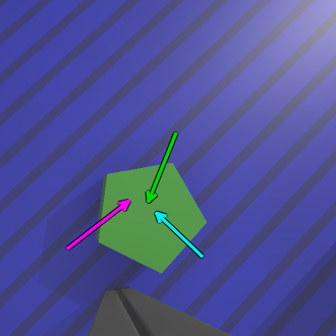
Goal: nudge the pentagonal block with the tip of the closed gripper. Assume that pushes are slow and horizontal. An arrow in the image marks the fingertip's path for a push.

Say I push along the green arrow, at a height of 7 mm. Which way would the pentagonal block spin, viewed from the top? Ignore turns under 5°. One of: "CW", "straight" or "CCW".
straight
